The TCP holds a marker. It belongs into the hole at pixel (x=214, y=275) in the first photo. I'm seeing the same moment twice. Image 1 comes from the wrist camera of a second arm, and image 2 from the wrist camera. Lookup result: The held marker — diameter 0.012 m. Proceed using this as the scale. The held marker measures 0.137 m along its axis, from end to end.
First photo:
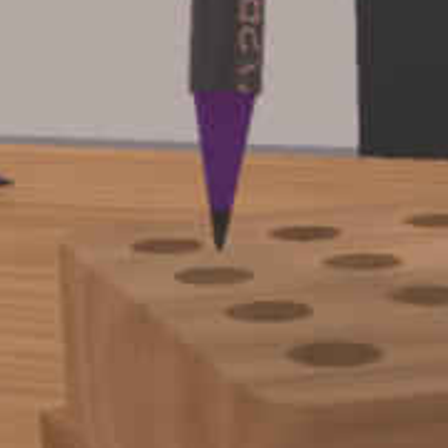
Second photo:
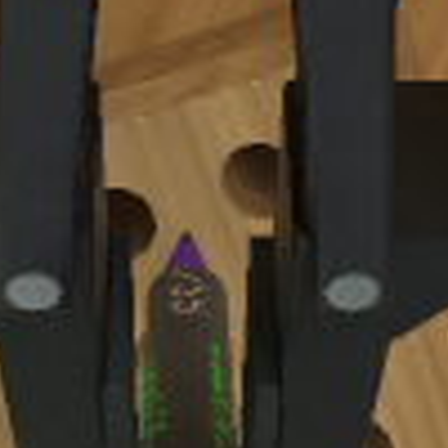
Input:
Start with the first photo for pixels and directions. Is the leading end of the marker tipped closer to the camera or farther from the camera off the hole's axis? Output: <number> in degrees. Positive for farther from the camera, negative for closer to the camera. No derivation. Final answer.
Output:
-11

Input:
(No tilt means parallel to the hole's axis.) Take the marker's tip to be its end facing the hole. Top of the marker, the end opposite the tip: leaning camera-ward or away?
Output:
Away

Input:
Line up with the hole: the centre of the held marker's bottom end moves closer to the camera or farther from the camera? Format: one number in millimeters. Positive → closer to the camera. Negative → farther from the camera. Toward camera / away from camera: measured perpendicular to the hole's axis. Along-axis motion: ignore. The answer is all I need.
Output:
11.5

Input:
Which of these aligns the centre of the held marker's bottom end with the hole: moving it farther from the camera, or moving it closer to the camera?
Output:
closer

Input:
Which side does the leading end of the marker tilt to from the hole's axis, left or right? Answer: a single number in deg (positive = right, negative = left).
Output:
-4

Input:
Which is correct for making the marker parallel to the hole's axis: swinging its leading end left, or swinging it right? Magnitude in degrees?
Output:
right, 4 degrees
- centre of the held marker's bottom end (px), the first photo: (219, 249)
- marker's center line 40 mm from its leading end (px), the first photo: (228, 2)
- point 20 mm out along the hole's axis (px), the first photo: (209, 148)
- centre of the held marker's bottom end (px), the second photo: (186, 234)
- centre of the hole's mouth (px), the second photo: (117, 224)
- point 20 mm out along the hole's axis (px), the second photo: (87, 267)
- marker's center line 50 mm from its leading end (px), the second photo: (187, 384)
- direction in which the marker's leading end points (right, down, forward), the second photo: [0.00, -0.54, 0.84]
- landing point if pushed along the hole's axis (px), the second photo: (188, 231)
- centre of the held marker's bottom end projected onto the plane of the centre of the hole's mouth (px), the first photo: (219, 259)

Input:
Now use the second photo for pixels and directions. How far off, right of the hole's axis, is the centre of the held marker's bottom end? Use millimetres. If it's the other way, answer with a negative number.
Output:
11.6

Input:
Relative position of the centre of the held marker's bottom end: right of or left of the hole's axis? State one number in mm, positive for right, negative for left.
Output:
11.6
